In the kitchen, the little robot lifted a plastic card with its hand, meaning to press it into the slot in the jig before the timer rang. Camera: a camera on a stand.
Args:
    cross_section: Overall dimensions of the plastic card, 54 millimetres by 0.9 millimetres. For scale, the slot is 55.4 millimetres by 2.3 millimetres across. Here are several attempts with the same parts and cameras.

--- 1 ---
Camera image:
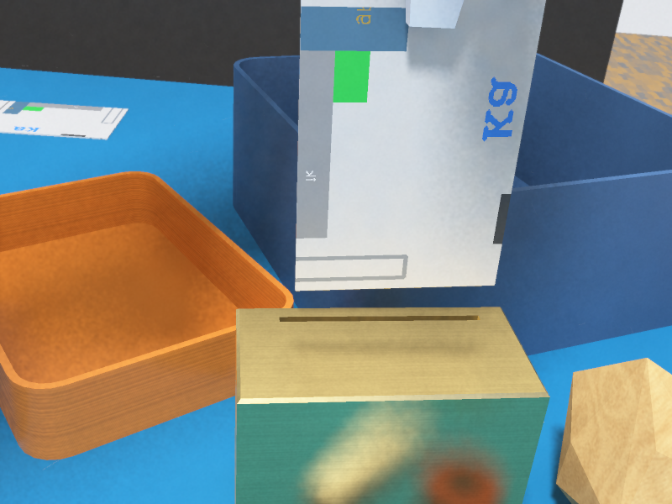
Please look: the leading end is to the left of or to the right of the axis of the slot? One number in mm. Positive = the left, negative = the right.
-3.0
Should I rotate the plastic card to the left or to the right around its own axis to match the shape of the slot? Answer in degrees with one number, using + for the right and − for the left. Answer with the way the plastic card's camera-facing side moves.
0.0
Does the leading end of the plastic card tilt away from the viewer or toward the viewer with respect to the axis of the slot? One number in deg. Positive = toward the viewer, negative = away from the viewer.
-2.1
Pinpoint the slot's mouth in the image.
(381, 318)
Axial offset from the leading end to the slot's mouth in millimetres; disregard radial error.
9.8 mm

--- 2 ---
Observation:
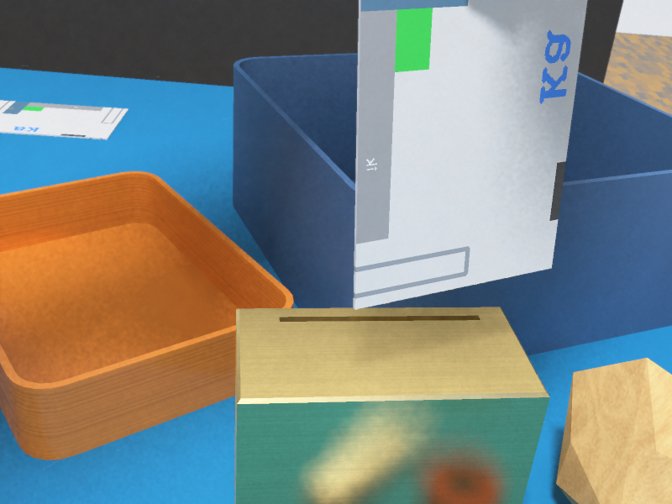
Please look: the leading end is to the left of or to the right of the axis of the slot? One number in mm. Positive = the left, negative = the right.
-17.9
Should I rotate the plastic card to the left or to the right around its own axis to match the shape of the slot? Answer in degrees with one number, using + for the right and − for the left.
-17.3
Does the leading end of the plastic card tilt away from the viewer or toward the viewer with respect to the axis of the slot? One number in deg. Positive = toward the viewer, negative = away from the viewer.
4.3
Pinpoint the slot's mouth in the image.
(381, 318)
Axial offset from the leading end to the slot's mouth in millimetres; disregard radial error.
23.4 mm

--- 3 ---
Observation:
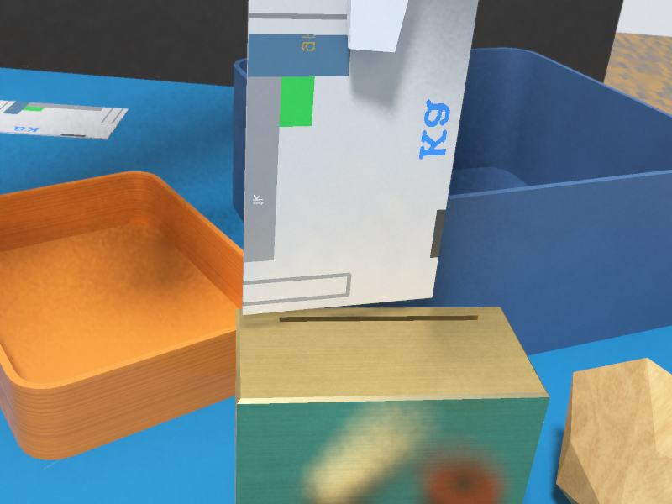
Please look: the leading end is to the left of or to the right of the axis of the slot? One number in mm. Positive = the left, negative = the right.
11.5
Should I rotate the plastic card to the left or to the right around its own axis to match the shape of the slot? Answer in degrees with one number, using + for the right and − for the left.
-9.4
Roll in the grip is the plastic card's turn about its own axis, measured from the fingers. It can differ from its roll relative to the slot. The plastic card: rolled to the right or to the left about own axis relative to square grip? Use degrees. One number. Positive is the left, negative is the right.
-9.2
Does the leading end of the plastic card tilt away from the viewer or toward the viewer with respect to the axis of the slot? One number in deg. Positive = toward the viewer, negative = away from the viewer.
1.0
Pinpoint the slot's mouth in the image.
(381, 318)
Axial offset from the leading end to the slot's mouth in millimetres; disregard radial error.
1.7 mm

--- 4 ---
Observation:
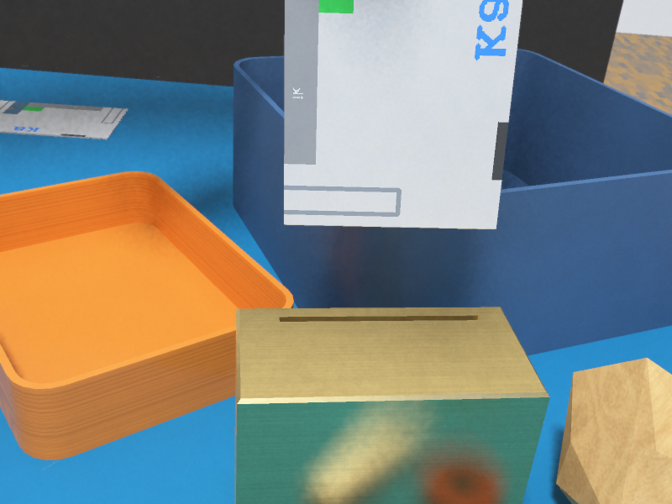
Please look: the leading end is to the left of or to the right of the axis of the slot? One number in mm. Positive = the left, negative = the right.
0.5
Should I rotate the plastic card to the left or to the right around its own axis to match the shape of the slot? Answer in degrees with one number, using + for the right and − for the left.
6.2
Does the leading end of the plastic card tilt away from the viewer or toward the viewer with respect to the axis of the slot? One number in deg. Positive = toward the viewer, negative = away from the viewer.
6.3
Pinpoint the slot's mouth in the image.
(381, 318)
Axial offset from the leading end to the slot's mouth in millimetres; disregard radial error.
28.1 mm

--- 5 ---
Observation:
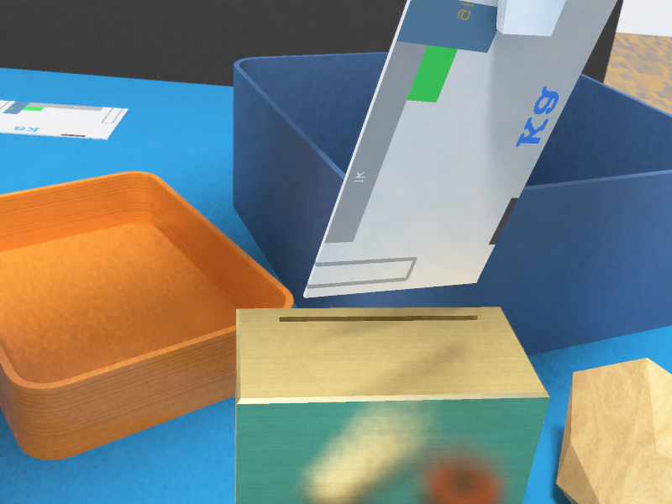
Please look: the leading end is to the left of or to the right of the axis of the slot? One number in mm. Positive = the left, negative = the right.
-2.8
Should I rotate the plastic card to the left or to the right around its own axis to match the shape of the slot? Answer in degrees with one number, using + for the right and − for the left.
-22.5
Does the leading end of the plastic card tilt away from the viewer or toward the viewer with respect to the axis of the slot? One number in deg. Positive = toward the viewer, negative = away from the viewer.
-2.2
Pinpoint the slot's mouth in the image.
(381, 318)
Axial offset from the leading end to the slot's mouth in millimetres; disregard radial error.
15.0 mm

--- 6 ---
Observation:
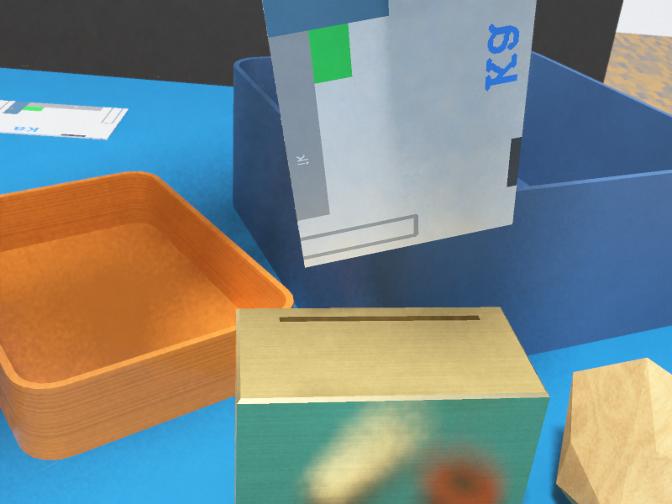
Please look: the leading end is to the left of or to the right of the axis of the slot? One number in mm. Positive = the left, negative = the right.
-4.9
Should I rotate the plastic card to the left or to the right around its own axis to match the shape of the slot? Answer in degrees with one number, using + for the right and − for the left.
-5.1
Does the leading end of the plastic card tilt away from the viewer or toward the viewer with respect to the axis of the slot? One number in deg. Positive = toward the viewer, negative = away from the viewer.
-17.0
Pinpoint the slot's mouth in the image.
(381, 318)
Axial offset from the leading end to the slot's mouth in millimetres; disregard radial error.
25.2 mm

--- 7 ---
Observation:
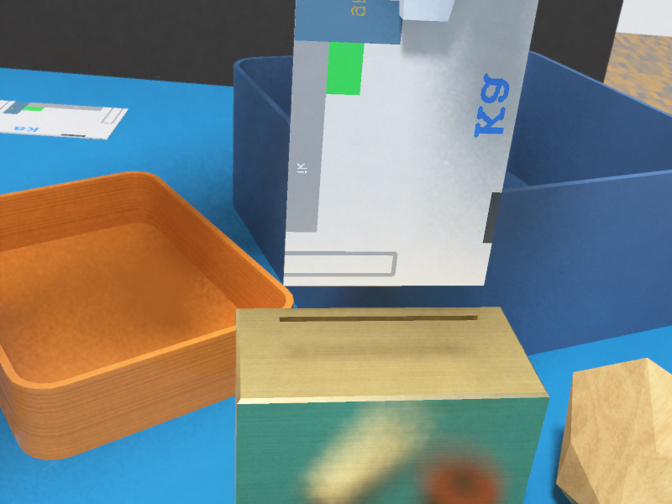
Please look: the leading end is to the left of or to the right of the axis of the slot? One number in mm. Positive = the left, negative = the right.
0.0
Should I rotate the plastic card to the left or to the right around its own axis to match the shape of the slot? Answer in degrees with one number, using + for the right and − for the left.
0.0
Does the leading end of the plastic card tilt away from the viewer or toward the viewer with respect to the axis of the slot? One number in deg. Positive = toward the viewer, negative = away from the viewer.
0.0
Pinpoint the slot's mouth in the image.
(381, 318)
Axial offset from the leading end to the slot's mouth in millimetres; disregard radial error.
10.6 mm
